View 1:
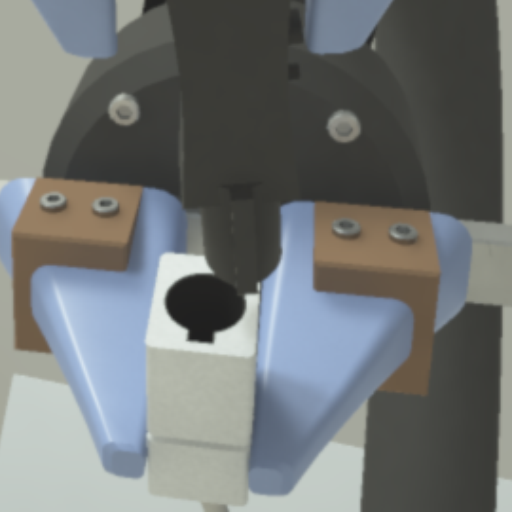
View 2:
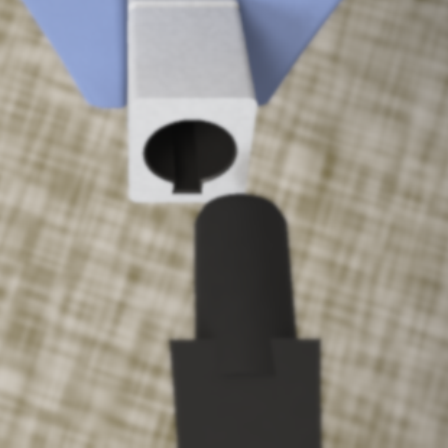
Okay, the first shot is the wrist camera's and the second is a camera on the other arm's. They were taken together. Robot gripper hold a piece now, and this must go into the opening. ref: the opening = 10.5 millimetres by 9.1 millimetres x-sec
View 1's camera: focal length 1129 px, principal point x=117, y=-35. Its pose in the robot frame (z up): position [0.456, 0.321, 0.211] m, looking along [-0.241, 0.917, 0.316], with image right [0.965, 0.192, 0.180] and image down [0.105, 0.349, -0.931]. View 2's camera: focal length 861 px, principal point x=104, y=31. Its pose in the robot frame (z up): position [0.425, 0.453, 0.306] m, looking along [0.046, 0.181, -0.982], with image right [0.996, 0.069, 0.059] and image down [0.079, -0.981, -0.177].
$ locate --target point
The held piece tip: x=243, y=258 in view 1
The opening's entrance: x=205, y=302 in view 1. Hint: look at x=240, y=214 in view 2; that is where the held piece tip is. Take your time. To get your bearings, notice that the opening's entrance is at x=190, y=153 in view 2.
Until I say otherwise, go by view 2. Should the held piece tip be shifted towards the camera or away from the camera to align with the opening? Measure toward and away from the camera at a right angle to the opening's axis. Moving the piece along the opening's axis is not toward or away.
towards
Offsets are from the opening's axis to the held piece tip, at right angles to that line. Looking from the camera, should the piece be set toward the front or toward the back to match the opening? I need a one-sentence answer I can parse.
It should be set toward the front.
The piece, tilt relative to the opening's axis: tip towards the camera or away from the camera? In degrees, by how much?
towards, 8.9°
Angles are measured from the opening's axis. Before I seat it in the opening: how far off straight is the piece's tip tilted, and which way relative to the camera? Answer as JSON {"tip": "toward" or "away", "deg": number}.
{"tip": "toward", "deg": 8.9}
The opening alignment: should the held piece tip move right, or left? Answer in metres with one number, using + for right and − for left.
-0.0042
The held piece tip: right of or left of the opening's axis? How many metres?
right, 0.0042 m
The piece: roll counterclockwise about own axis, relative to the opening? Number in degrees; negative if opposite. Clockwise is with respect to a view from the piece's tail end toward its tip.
9.1
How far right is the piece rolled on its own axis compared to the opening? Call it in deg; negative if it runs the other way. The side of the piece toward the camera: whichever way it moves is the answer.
-9.1
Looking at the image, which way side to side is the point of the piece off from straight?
Right
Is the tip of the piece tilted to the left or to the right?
The tip is tilted to the right.
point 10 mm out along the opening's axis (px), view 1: x=206, y=237
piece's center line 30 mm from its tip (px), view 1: x=231, y=62
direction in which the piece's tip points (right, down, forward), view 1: [0.11, 0.79, 0.61]
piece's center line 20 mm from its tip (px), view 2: x=249, y=437
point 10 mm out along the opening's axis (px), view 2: x=197, y=232
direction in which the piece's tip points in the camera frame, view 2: [0.07, -0.74, 0.67]
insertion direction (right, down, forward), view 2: [0.01, -0.62, 0.79]
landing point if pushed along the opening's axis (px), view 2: x=231, y=155
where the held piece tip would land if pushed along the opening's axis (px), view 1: x=241, y=307
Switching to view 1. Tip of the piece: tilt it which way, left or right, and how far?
3.8° to the left
